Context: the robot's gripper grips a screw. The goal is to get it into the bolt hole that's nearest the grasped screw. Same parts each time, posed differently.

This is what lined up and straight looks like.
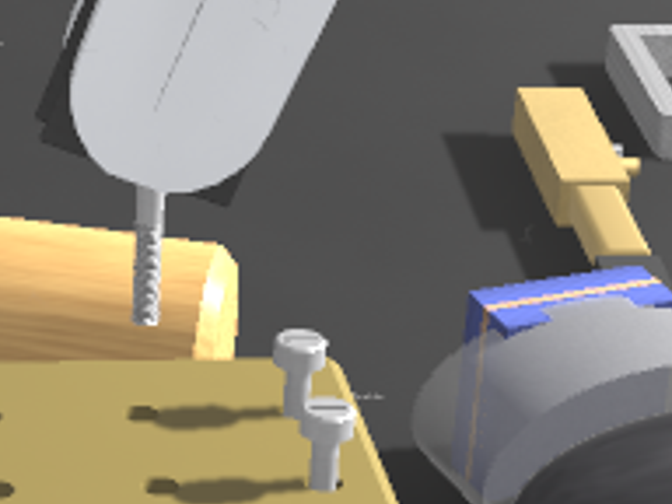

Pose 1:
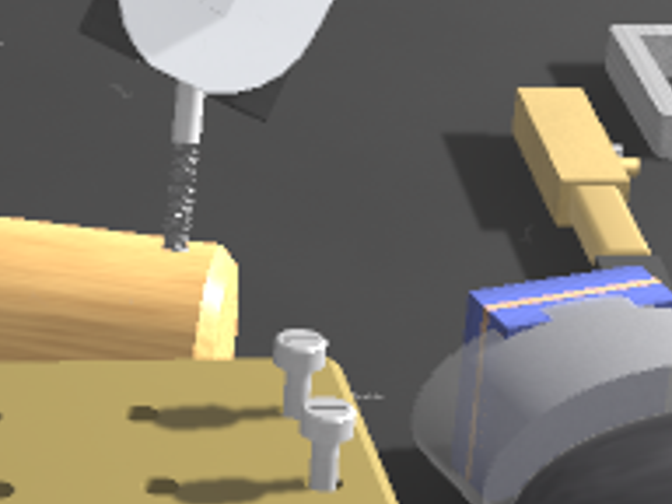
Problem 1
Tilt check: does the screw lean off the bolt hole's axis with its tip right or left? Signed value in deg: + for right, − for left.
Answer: -3
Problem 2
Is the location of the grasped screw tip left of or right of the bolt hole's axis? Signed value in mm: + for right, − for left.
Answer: 2.8
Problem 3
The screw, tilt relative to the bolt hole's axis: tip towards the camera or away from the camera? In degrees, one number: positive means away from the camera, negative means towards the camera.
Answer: -18
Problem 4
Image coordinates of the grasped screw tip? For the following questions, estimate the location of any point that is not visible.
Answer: (174, 250)
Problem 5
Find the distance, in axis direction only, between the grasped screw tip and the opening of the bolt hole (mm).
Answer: 19.8

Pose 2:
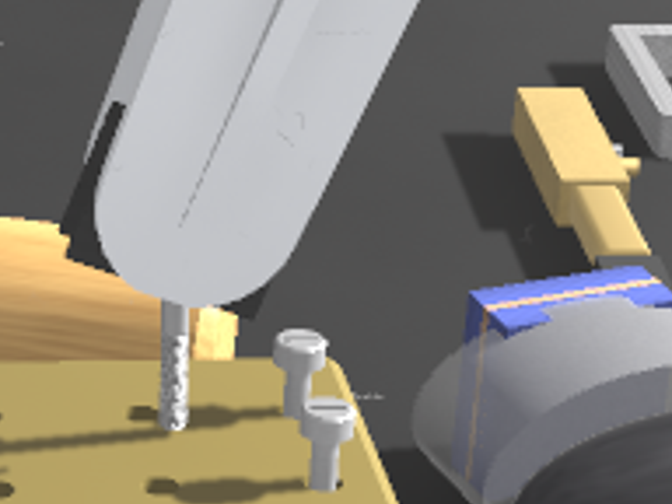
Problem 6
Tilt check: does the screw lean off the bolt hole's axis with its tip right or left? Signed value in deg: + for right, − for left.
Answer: 1
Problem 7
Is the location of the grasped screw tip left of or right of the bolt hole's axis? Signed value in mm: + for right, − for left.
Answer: 3.5
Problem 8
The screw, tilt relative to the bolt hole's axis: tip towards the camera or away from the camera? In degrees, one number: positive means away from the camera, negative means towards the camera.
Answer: 5
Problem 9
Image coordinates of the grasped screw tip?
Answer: (172, 424)
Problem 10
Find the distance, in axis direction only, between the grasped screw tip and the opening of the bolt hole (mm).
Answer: 1.0

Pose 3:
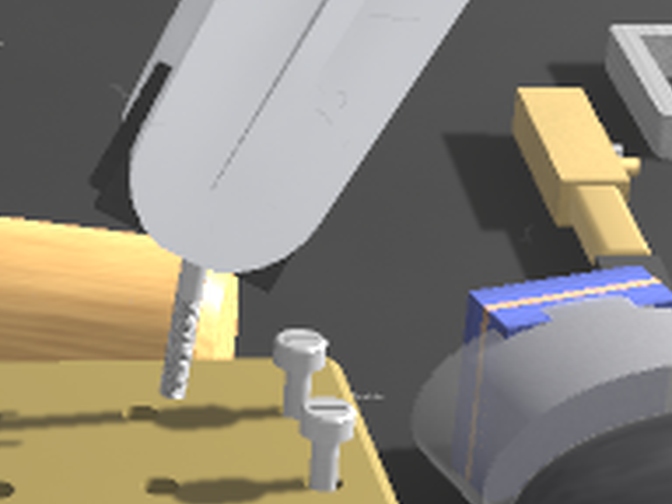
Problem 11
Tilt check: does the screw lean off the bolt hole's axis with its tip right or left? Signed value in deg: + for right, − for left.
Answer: -6
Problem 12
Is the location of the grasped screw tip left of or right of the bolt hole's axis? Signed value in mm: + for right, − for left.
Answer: 3.3
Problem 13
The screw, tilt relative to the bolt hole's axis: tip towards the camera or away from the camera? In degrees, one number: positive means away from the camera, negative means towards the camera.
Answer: -1
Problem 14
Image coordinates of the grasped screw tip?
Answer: (171, 394)
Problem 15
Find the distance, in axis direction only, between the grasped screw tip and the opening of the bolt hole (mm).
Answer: 2.3

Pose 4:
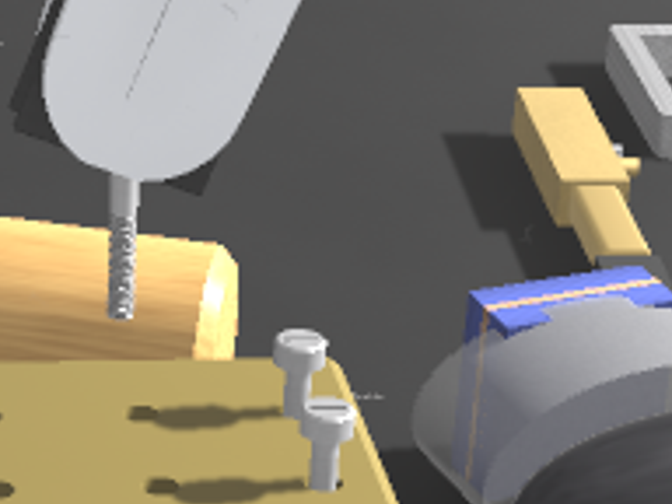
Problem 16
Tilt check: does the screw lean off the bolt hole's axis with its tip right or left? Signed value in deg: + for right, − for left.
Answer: 1
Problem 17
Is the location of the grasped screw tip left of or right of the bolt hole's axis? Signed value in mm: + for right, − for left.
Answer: -2.7
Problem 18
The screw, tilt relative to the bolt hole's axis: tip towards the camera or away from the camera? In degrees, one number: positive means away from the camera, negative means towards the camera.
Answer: -5
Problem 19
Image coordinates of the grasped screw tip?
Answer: (120, 316)
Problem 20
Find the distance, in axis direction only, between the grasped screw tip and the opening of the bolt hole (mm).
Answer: 11.6

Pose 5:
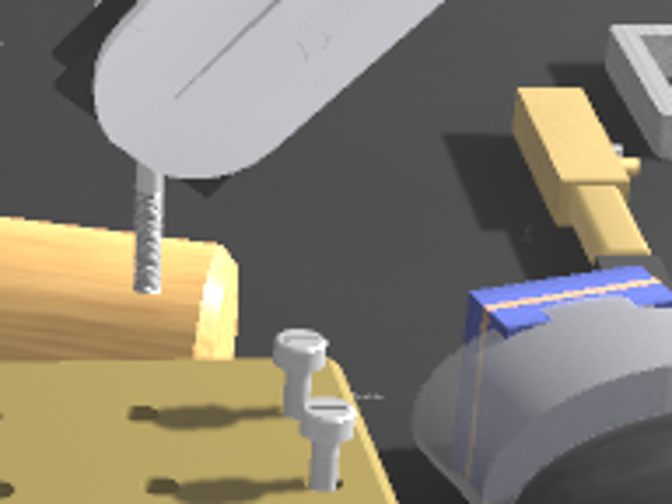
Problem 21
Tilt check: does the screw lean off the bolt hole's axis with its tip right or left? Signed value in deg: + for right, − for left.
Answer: 1
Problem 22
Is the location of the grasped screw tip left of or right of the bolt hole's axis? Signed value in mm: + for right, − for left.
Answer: 0.1
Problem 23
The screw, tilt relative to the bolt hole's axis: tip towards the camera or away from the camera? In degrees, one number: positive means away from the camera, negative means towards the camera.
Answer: -1
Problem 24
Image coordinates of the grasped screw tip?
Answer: (147, 289)
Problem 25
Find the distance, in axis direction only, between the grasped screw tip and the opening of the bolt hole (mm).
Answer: 15.2
